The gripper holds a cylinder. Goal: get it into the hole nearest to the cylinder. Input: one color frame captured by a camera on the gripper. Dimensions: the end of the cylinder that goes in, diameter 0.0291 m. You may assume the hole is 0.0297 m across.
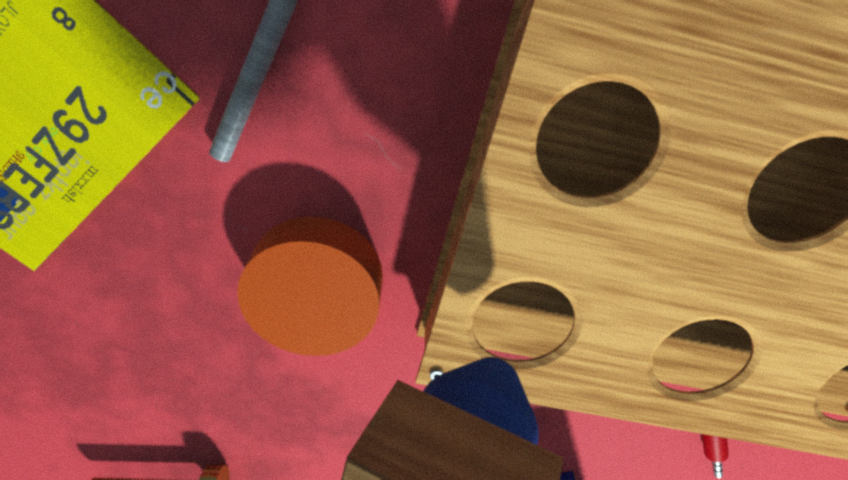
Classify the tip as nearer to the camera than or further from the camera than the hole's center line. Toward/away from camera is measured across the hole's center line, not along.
further

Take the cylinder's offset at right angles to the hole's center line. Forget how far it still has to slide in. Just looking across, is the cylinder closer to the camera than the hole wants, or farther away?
farther away

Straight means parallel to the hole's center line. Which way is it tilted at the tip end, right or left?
right

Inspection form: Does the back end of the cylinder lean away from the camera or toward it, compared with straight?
The back end leans 10.4° toward the camera.
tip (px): (495, 377)
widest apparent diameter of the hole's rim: 104 px
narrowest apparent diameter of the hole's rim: 80 px
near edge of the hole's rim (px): (516, 284)
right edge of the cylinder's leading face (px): (518, 378)
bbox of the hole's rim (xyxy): [472, 283, 575, 364]
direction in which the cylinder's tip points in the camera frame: [0.35, -0.38, 0.86]
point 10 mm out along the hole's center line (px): (529, 349)
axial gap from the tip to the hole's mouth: 17.7 mm
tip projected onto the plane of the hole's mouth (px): (488, 333)
